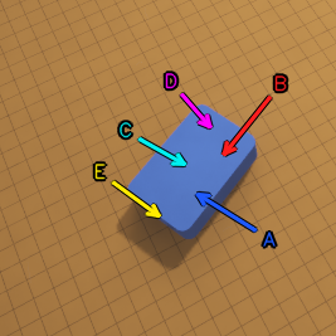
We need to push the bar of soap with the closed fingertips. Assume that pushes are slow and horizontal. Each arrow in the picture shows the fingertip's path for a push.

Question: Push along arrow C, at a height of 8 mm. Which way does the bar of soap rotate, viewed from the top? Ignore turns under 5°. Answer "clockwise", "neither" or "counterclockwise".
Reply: neither

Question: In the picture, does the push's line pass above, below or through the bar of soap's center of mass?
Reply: Through it

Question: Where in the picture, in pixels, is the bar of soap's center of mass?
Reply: (195, 170)

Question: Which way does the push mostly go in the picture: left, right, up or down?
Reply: right

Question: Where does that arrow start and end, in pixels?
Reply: From (140, 139) to (184, 164)
